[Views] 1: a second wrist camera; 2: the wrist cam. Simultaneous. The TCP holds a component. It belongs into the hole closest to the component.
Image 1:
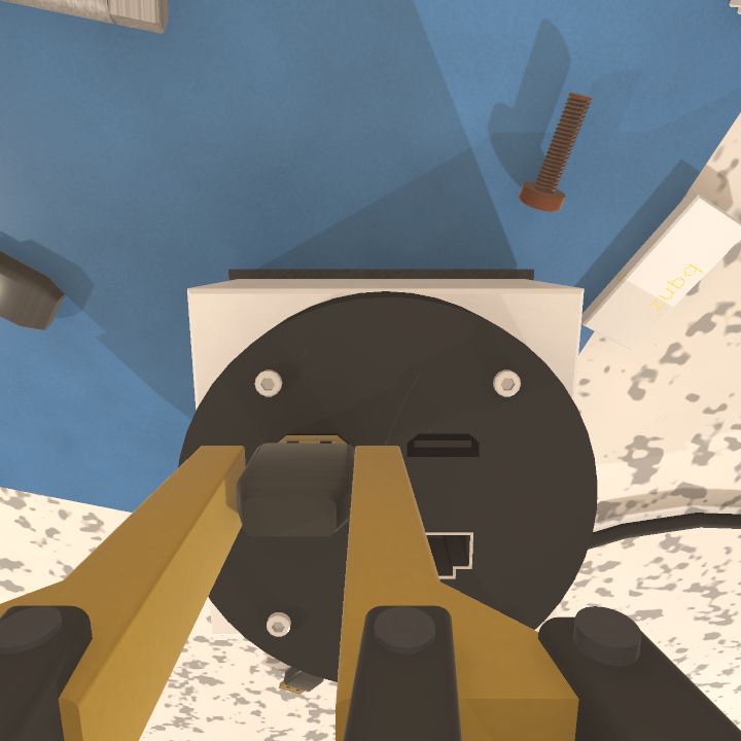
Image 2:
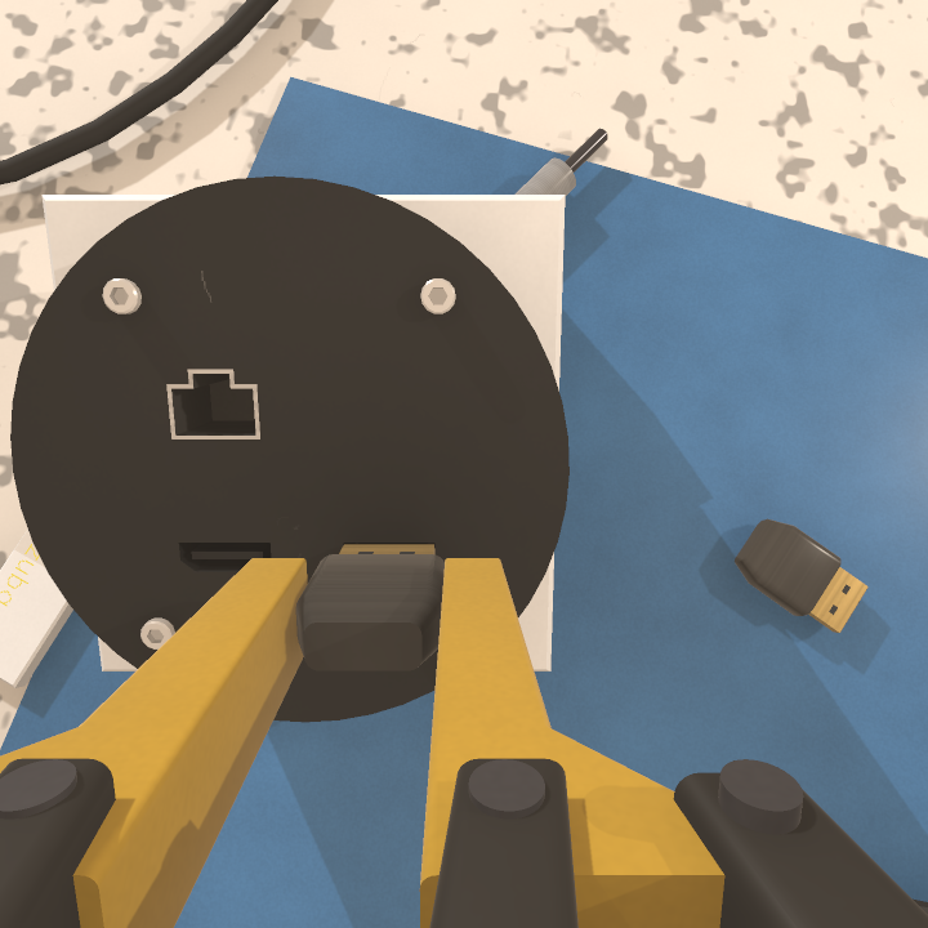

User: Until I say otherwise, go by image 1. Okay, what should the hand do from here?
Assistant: It's lined up and straight, so slide it straight in.
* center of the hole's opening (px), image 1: x=312, y=445
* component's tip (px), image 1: x=312, y=445
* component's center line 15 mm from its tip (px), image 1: x=302, y=477
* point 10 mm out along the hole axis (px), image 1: x=306, y=465
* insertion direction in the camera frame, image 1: [0.00, -0.21, 0.98]
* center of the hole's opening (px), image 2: x=389, y=557
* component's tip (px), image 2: x=389, y=557
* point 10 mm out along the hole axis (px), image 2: x=381, y=581
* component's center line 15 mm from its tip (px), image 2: x=378, y=596
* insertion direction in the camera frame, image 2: [0.00, -0.21, 0.98]
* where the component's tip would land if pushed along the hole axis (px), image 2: x=390, y=557
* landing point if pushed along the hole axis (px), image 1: x=312, y=445
